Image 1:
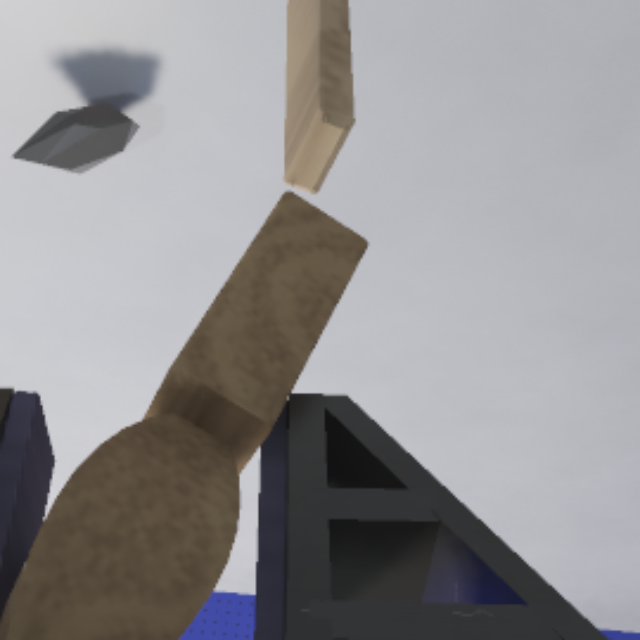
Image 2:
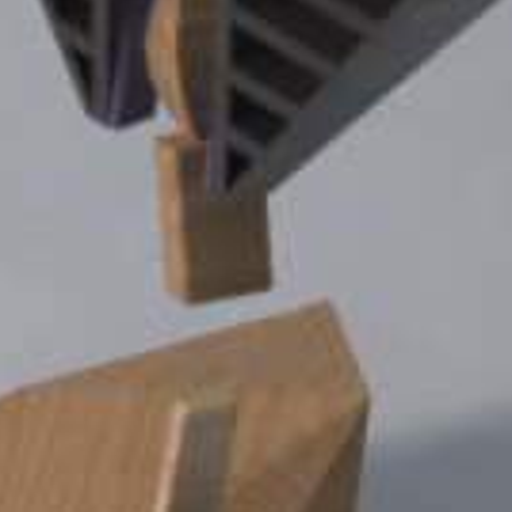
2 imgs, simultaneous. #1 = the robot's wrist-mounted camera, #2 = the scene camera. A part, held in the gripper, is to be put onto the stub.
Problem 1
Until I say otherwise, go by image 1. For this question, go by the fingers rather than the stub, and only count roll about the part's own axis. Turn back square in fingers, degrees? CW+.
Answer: -24°

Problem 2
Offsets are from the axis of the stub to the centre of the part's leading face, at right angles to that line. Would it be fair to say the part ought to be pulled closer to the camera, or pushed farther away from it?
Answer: pushed

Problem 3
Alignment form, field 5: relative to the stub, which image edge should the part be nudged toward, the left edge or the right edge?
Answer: Right edge

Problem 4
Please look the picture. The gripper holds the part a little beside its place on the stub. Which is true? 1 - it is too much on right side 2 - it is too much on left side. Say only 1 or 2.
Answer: 2

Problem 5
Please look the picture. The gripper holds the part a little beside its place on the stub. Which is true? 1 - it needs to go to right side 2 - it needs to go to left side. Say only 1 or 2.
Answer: 1

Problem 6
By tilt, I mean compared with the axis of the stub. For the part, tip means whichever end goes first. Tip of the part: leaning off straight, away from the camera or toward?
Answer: Away

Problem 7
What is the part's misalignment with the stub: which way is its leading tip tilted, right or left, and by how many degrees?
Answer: Right, 19 degrees

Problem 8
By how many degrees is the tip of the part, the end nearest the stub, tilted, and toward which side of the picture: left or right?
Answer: 19° to the right
